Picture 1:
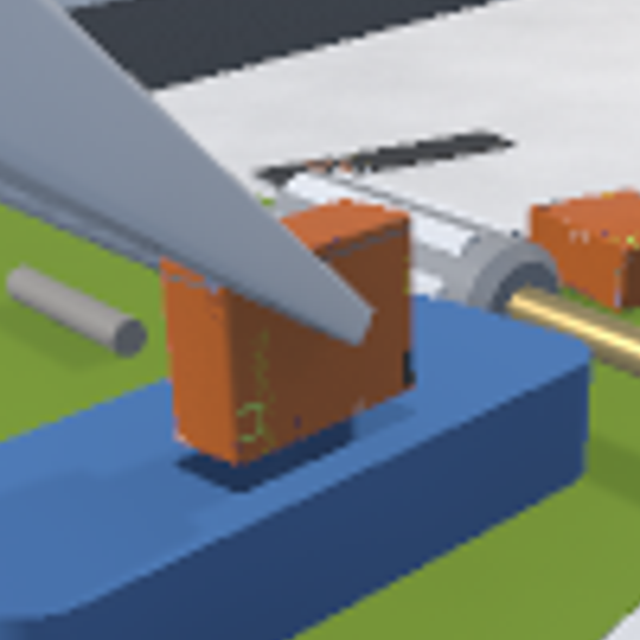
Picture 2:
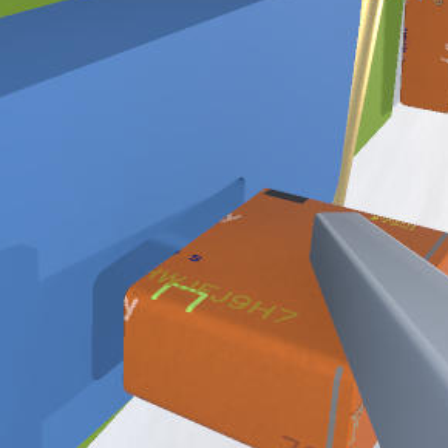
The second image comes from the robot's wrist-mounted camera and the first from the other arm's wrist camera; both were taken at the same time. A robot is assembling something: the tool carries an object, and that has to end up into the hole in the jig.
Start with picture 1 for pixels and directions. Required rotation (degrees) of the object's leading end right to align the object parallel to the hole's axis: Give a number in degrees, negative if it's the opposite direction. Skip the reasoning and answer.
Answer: -1

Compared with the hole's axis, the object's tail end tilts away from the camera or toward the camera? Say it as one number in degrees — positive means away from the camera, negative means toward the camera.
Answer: 1
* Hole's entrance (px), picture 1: [298, 436]
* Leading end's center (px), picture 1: [298, 413]
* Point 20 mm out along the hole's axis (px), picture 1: [293, 307]
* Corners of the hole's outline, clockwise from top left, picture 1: [169, 463], [349, 386], [421, 411], [239, 495]
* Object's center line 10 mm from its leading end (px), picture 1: [295, 348]
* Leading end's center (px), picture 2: [201, 280]
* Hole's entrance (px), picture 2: [176, 269]
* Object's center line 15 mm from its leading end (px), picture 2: [312, 317]
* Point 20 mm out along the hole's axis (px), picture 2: [321, 321]
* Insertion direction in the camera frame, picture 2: [-0.79, -0.24, 0.56]
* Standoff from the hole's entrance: 3.9 mm
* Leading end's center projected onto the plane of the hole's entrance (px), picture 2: [176, 271]
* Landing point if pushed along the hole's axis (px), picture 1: [299, 437]
